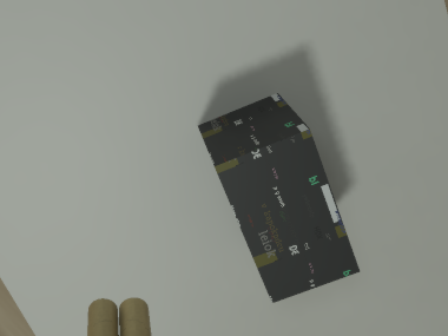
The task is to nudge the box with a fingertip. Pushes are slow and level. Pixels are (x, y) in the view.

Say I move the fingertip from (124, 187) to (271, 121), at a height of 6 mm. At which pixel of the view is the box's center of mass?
(275, 195)

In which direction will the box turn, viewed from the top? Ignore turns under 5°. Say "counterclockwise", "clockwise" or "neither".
clockwise
